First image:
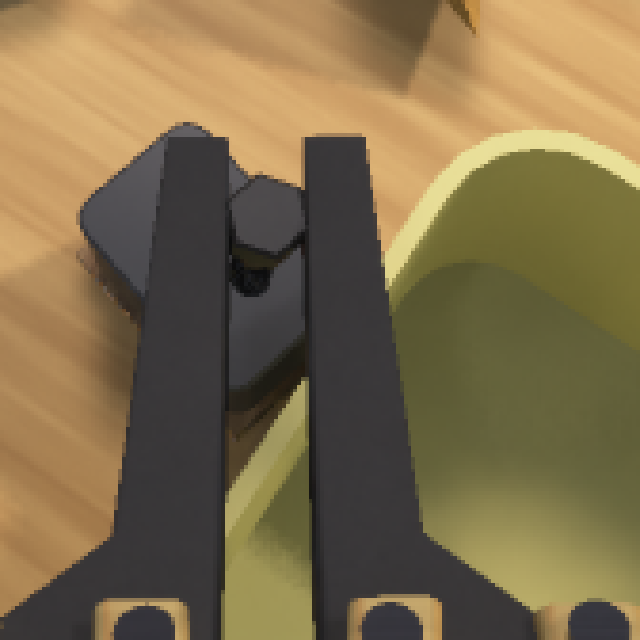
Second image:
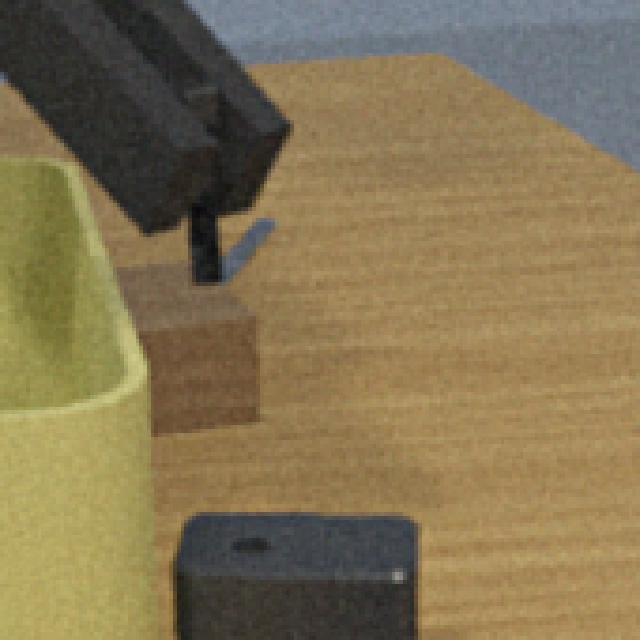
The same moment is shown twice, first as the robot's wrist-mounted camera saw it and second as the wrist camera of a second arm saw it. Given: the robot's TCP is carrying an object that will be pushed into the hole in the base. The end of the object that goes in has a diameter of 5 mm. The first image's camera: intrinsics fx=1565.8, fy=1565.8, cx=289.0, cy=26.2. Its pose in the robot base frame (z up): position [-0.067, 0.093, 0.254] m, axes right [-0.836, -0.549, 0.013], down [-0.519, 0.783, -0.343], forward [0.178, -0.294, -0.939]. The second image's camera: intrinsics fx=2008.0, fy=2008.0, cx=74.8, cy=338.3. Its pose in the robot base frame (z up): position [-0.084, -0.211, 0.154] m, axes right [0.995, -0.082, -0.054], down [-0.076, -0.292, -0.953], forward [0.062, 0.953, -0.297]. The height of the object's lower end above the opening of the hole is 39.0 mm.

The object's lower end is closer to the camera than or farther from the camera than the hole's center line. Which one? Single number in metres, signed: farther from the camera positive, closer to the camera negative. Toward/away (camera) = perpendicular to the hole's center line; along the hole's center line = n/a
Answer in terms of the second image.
0.0050
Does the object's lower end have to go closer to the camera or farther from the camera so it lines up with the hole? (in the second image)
Closer
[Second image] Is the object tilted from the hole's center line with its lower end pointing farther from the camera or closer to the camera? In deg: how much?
3° farther
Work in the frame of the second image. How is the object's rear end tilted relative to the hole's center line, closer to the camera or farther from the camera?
Closer
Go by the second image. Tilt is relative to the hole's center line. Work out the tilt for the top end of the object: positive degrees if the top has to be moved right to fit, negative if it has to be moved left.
+3°
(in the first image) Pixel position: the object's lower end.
(250, 272)
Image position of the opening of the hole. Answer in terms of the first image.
(251, 277)
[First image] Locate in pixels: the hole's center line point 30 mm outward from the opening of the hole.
(248, 230)
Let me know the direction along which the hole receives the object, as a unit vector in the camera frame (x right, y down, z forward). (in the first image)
[-0.01, 0.34, 0.94]
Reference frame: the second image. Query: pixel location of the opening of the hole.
(251, 545)
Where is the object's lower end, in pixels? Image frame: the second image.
(208, 281)
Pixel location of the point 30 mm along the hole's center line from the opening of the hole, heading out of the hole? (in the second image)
(245, 351)
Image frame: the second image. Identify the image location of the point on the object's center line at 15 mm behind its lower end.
(199, 181)
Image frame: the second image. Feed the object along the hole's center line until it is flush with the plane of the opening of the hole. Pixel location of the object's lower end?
(217, 533)
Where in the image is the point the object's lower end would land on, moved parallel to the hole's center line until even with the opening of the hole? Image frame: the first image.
(253, 327)
